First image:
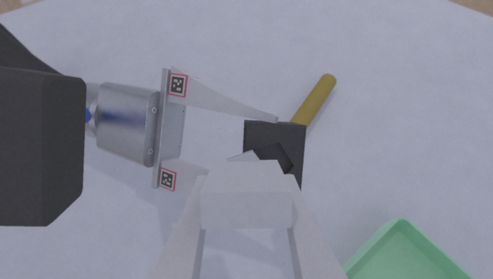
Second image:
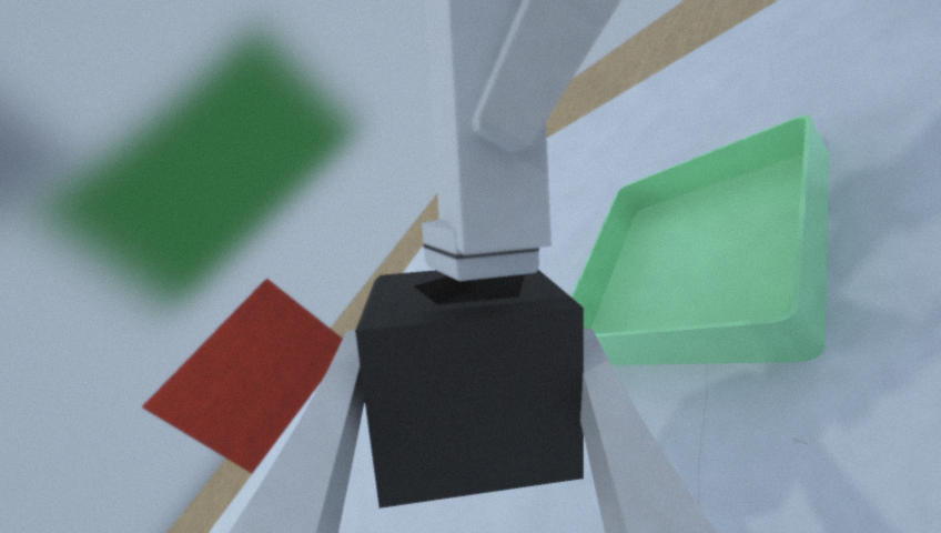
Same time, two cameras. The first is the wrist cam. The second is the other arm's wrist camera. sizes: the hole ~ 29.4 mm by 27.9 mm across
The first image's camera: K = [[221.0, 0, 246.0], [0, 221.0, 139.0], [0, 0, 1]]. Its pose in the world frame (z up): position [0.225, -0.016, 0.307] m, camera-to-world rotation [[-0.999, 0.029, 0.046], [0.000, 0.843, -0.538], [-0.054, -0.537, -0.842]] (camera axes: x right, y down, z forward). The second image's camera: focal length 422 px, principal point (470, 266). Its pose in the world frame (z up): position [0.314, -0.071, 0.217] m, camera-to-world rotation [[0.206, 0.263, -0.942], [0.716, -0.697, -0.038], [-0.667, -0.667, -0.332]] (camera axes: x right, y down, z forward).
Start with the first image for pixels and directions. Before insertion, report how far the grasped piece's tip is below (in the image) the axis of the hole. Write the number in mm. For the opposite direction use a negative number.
1.0
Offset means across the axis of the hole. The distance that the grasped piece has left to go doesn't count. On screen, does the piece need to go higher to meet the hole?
Yes
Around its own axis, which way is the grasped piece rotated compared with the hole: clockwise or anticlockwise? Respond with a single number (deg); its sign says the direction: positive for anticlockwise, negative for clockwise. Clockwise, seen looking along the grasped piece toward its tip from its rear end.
4
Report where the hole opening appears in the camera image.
(270, 164)
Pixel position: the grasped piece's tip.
(245, 170)
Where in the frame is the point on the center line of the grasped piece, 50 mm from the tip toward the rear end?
(246, 205)
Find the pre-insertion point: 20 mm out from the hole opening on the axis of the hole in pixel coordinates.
(274, 173)
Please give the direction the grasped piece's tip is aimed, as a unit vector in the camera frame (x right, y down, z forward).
[-0.01, -0.13, 0.99]
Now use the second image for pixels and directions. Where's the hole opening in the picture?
(471, 285)
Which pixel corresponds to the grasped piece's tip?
(486, 264)
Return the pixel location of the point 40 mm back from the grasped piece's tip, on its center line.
(475, 57)
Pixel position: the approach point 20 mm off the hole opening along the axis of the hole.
(466, 205)
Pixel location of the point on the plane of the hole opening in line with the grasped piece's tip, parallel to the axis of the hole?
(489, 304)
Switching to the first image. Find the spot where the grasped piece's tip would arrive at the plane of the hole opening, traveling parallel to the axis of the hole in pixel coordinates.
(245, 166)
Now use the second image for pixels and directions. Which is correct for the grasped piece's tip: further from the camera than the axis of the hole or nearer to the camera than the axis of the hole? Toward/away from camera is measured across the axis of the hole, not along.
nearer
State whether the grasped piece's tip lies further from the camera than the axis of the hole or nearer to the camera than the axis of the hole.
nearer
